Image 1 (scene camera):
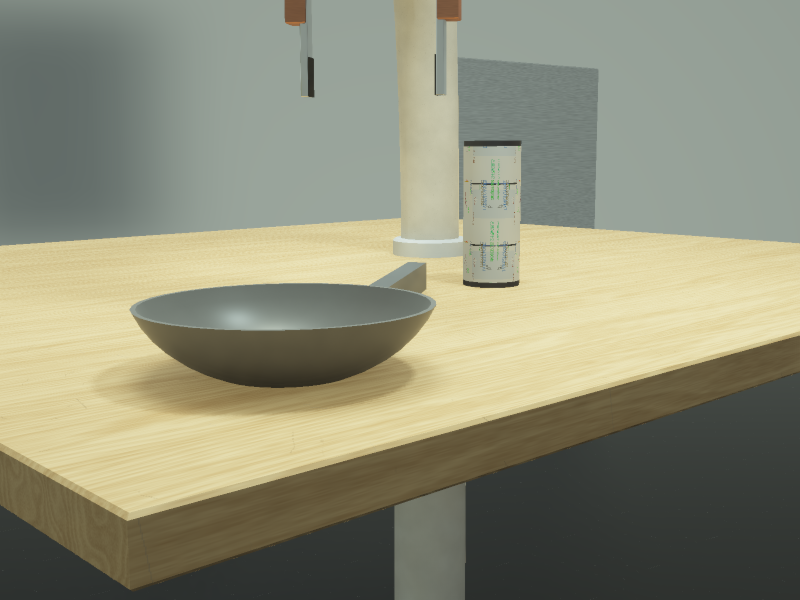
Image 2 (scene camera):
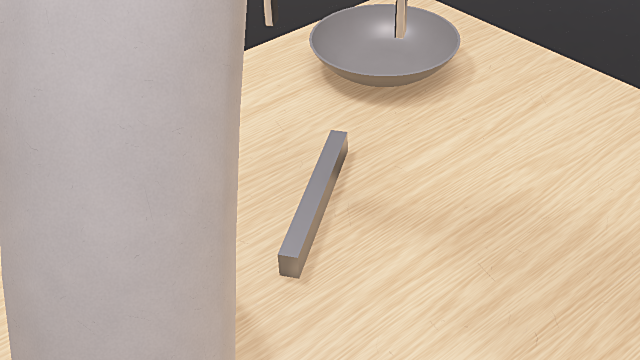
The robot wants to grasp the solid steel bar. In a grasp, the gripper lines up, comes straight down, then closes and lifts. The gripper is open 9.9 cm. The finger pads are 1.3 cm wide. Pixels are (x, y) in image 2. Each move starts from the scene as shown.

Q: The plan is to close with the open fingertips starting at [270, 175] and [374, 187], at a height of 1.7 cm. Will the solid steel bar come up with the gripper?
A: Yes

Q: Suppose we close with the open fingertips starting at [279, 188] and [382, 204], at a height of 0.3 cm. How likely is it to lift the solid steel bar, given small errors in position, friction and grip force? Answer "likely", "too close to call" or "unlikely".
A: likely

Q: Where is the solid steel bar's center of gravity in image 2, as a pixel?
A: [316, 197]

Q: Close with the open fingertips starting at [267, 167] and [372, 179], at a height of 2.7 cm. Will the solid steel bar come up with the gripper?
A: No

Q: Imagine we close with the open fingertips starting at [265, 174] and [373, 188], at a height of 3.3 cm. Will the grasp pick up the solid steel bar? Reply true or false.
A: false
